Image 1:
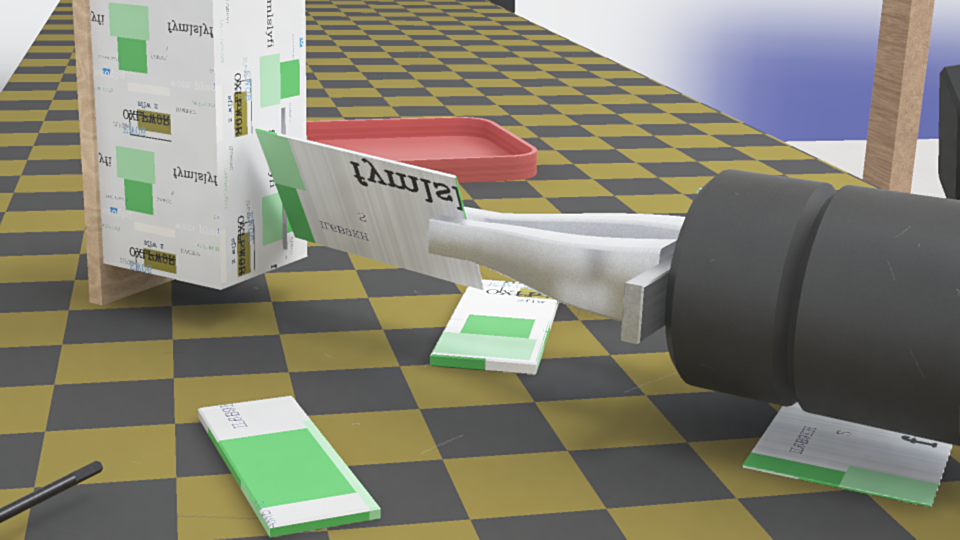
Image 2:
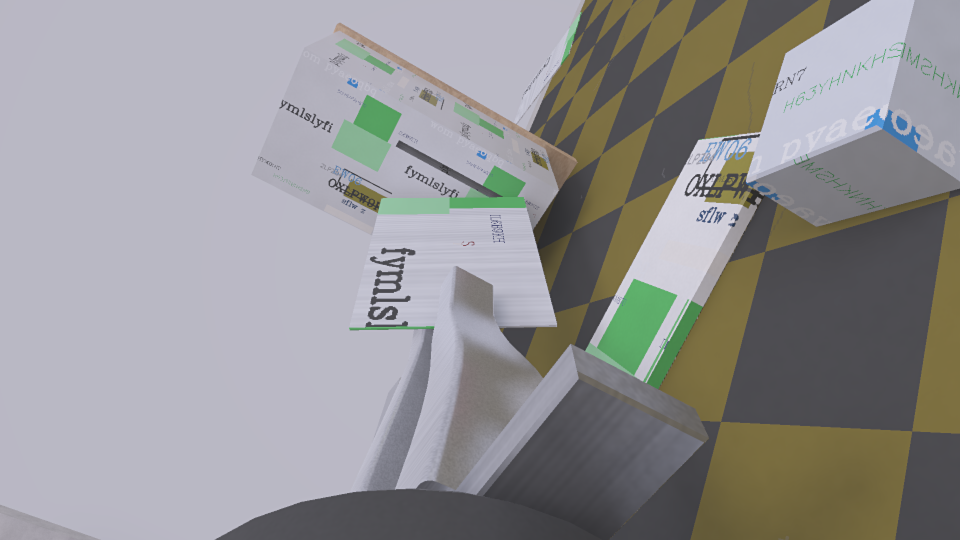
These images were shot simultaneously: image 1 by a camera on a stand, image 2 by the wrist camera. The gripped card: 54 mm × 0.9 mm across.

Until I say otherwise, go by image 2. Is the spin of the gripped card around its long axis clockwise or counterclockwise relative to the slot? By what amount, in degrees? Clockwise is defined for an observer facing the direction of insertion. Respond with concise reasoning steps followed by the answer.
Across its tip, its midline runs from [385, 199] to [520, 197]
Matched to the slot, that would run from [391, 167] to [510, 227]
So it's rolled about 29° counterclockwise
Final answer: Counterclockwise, 29°
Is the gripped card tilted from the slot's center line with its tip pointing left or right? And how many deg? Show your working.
Tip at [452, 198]
50 mm back along its center line: [453, 261]
If it were straight, that would be at [445, 254]
The difference has a component of 8.3 px right
At about 3.24 px/mm, that's 8.3 / 3.24 = 2.6 mm
Its back end leans asin(2.6 / 50) = 3° that way, so its tip points left
Final answer: Left, 3°
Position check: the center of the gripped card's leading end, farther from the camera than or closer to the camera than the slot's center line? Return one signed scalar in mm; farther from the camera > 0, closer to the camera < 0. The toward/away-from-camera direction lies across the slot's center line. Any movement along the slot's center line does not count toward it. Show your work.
Image 2: tip at [452, 198], slot at [463, 179]
Image 1: tip at [275, 184], slot at [284, 180]
Let g be the gap along the axis, d the offset away from image 2's camera, and s the offset to the right in image 2
s ≈ -3.2 mm
In image 2 it looks 7.6 mm out along the axis: 0.31 g + 0.95 d + 0.02 s = 7.6
In image 1 it looks -2.8 mm out along the axis: 0.8 g - 0.46 d + 0.38 s = -2.8
Solving: g = 2.2 mm, d = 7.3 mm
Final answer: 7.3
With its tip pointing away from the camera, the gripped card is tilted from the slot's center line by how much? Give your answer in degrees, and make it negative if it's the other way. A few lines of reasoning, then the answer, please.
Tip at [452, 198]
50 mm back along its center line: [453, 261]
If it were straight, that would be at [445, 254]
The difference has a component of 6.3 px farther from the camera
At about 2.91 px/mm, that's 6.3 / 2.91 = 2.2 mm
Its back end leans asin(2.2 / 50) = 3° that way, so its tip points closer to the camera
Final answer: -3
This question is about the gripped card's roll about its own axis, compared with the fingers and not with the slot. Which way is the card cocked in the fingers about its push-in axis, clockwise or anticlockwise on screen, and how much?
anticlockwise, 30°
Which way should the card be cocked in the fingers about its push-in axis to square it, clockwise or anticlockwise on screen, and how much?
clockwise, 30°
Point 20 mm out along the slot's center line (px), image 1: [326, 187]
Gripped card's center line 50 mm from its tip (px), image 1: [385, 213]
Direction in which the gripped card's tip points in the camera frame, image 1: [-0.85, -0.23, 0.46]
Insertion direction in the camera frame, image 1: [-0.87, -0.17, 0.47]
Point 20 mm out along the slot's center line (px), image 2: [461, 197]
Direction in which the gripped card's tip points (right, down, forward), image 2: [-0.04, -0.49, 0.87]
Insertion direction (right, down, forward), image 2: [0.01, -0.45, 0.89]
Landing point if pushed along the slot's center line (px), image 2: [453, 196]
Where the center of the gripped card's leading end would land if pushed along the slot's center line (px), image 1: [271, 183]
